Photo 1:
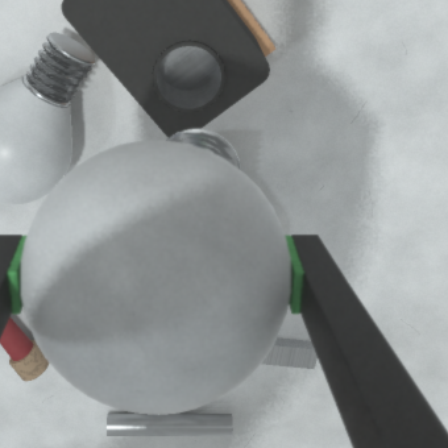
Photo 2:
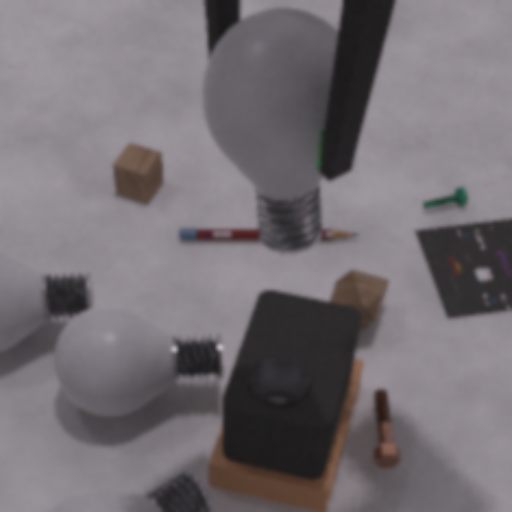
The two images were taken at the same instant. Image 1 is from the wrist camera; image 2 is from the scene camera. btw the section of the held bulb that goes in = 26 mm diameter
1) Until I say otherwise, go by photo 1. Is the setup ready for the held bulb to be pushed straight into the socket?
Not yet. Tilt the held bulb's back end 11 degrees to the right, pivoting on its leading end. Then push it straight in.
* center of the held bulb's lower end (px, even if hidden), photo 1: (198, 167)
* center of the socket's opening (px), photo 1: (188, 78)
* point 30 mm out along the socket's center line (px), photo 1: (191, 100)
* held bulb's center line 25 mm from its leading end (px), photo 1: (184, 203)
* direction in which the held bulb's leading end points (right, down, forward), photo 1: [0.20, -0.38, 0.91]
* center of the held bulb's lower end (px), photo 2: (290, 236)
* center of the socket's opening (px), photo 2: (279, 379)
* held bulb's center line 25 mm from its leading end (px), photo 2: (287, 181)
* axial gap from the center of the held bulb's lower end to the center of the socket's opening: 92 mm
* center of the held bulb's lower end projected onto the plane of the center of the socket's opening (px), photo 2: (279, 380)
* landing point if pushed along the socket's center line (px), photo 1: (189, 78)

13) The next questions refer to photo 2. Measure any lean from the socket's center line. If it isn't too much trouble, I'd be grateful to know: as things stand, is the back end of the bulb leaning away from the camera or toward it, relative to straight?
Away

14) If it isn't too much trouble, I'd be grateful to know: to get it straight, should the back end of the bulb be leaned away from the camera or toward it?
Toward
